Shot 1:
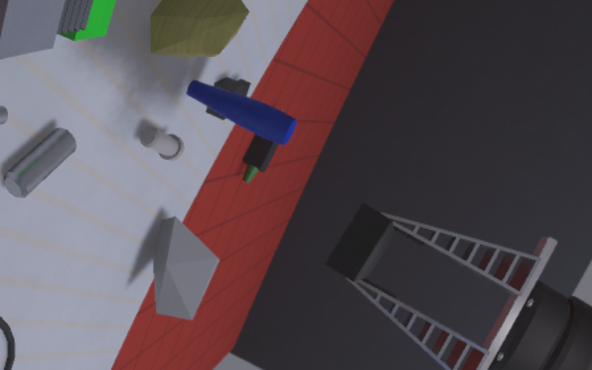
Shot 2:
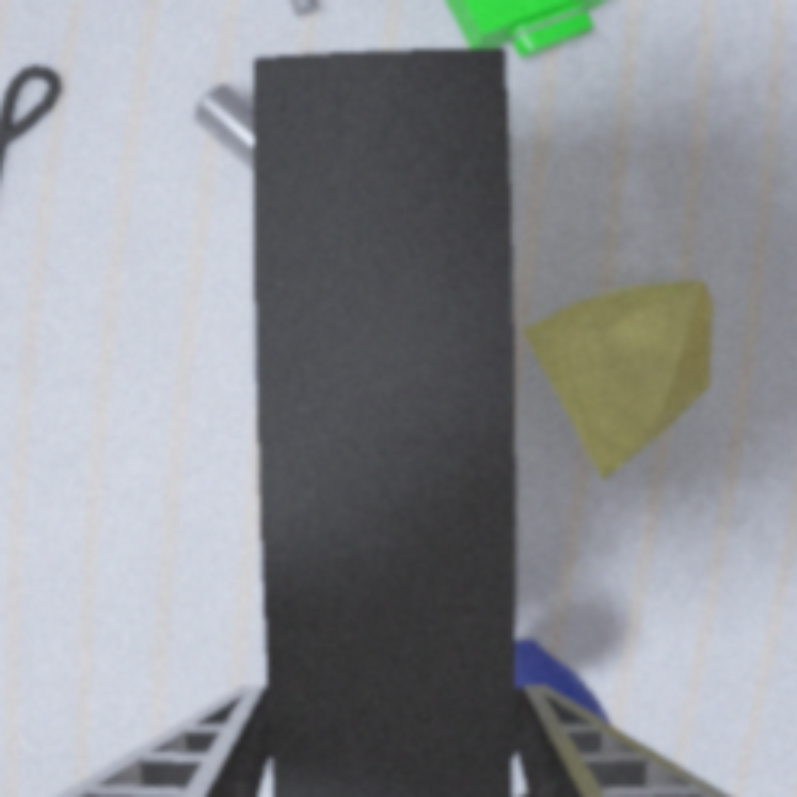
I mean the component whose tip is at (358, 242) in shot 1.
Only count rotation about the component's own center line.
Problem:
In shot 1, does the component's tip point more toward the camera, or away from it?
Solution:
toward
